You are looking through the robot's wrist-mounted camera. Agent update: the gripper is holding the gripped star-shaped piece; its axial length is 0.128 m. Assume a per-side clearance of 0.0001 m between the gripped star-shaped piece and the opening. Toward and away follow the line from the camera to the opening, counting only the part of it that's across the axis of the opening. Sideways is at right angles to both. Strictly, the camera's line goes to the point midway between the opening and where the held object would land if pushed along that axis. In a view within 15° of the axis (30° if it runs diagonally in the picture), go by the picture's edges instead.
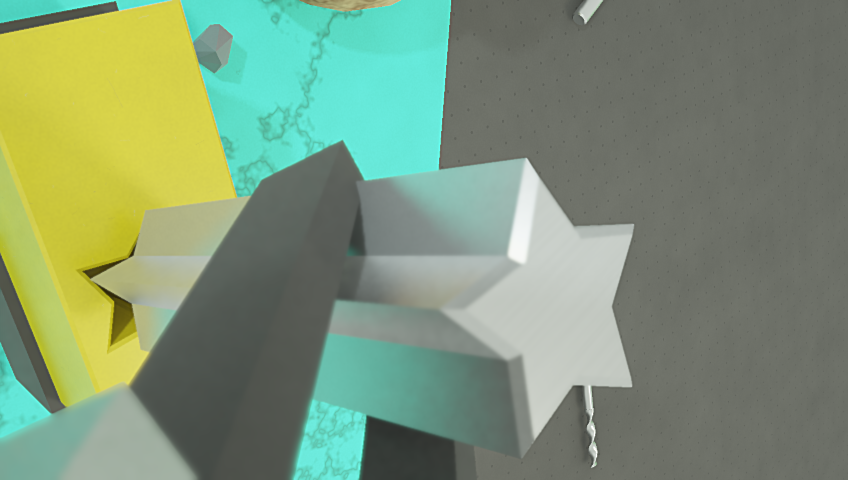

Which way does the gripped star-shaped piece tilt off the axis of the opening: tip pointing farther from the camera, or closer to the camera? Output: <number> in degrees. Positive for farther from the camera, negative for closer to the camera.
7

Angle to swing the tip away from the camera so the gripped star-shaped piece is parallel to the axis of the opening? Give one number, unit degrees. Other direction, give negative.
-7

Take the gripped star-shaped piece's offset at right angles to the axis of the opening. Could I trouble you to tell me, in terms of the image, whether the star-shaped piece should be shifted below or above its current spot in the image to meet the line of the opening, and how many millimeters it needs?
Below, 2.7 mm

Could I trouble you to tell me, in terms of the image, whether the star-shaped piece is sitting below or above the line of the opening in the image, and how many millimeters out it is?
Above, 2.7 mm

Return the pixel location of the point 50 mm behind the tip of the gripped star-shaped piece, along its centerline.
(255, 286)

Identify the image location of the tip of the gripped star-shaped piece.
(163, 279)

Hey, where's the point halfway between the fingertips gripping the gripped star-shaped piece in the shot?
(368, 274)

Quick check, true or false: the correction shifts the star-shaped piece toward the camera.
False

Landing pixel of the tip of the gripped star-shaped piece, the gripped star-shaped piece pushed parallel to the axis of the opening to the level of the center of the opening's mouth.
(147, 272)

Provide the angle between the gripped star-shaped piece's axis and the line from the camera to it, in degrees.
20°

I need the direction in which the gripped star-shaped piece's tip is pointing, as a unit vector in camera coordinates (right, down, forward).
[-0.62, 0.02, 0.79]

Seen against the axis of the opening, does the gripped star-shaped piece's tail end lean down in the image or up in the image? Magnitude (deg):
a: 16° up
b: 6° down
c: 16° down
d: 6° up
d

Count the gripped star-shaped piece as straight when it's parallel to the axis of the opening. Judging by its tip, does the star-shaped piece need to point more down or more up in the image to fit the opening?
up

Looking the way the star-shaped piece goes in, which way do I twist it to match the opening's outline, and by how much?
Clockwise, 13°

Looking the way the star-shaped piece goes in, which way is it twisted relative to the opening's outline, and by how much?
Counterclockwise, 13°

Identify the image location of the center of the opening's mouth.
(152, 287)

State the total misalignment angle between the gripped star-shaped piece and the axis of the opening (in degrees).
9°
